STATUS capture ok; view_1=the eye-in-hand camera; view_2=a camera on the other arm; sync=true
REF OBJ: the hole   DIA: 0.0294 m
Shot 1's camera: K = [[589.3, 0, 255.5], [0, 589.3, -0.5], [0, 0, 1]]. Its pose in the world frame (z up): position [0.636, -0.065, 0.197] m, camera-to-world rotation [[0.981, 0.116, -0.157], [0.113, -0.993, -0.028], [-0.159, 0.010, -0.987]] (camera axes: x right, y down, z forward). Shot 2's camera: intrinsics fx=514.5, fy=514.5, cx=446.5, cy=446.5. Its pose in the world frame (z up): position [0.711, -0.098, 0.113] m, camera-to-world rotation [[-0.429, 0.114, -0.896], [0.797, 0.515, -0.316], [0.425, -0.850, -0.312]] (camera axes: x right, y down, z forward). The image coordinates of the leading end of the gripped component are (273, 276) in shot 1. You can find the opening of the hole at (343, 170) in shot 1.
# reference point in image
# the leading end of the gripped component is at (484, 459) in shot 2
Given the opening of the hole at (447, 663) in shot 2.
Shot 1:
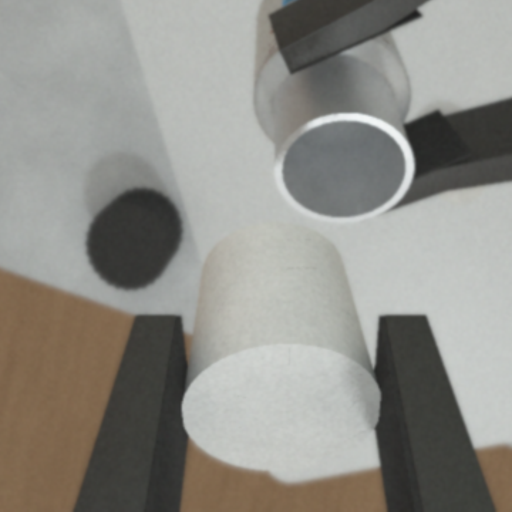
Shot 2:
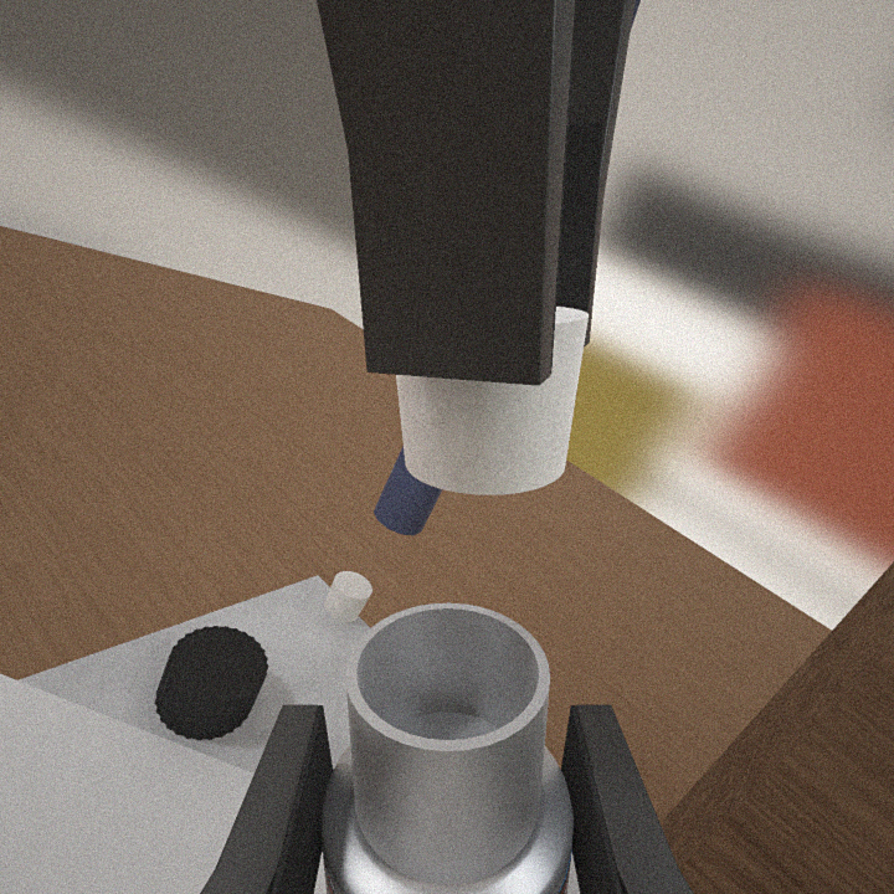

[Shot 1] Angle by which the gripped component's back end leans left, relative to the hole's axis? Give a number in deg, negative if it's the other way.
-3
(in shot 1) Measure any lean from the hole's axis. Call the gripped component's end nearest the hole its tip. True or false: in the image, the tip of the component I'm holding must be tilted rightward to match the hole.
True
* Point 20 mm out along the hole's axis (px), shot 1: (354, 236)
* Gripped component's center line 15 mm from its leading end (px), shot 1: (278, 350)
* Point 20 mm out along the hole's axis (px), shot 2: (448, 555)
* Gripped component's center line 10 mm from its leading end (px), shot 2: (485, 404)
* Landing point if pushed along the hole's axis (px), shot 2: (480, 605)
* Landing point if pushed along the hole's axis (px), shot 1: (272, 171)
